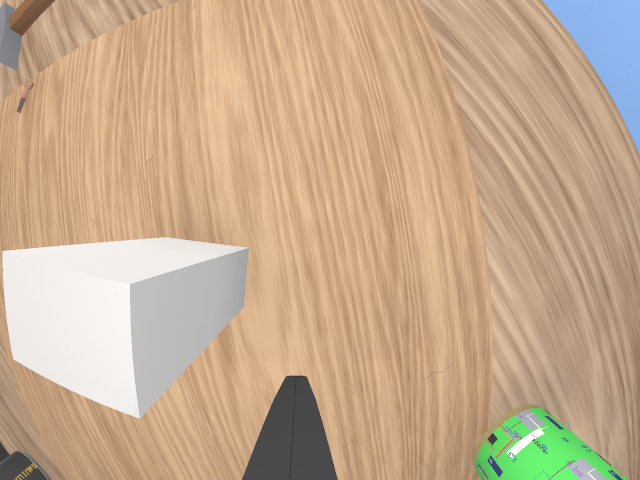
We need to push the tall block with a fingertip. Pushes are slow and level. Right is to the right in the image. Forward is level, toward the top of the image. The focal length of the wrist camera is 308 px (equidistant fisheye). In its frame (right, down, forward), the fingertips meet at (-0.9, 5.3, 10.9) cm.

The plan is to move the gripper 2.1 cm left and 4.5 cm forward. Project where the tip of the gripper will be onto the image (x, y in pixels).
(237, 264)

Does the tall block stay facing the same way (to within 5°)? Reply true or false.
false

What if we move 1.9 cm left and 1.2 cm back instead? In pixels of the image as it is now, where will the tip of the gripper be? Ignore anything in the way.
(249, 403)
